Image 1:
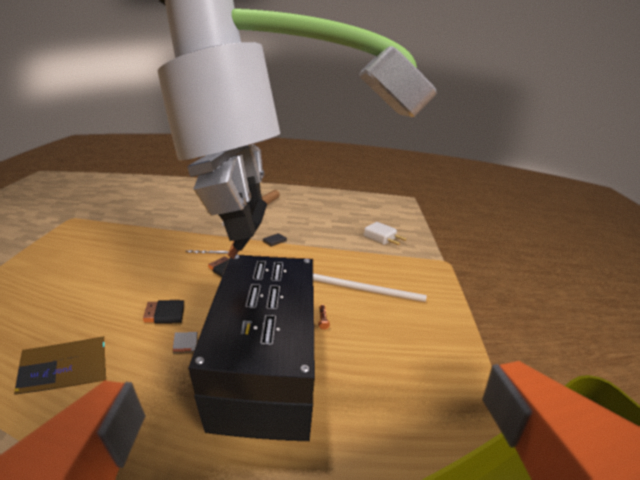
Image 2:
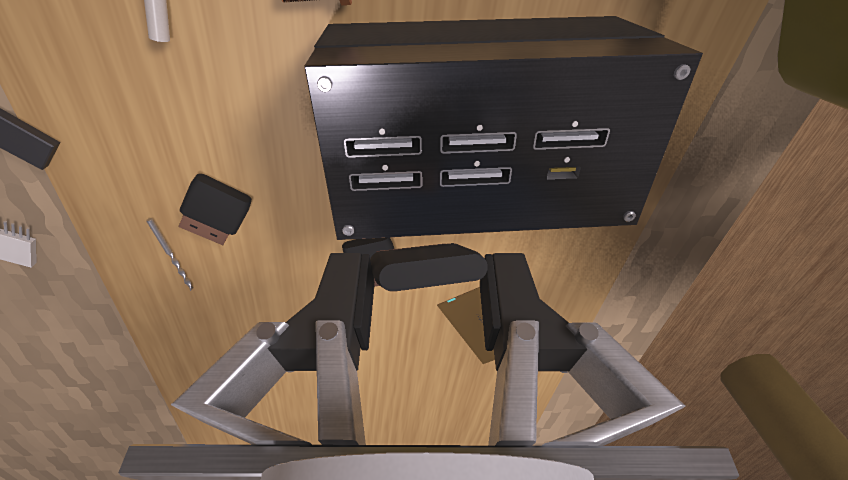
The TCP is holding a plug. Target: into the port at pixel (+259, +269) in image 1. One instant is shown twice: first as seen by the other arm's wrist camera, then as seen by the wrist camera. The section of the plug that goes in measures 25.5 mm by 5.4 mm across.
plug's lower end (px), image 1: (234, 246)
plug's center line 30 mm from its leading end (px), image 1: (254, 218)
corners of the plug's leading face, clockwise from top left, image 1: (235, 235), (241, 238), (233, 259), (227, 255)
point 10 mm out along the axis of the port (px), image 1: (259, 258)
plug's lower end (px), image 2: (412, 254)
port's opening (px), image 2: (386, 181)
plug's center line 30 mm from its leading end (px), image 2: (429, 268)
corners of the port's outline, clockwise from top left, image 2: (350, 175), (420, 172), (420, 186), (352, 189)
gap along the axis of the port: 23 mm
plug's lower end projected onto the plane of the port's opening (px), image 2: (409, 217)
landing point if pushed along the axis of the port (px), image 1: (235, 274)

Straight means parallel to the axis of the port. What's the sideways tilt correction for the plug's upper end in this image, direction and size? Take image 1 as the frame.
Left, 29°

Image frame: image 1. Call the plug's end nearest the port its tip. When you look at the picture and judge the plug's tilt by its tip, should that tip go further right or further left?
The tip should go further right.

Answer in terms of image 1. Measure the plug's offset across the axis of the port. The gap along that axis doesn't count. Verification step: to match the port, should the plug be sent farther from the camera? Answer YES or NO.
YES

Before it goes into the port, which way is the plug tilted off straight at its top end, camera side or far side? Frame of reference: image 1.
Camera side

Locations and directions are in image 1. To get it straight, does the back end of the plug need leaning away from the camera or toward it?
Away from the camera

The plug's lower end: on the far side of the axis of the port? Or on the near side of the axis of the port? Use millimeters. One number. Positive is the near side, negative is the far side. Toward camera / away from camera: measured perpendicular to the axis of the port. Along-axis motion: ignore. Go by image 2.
-17

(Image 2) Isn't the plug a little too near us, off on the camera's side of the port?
No
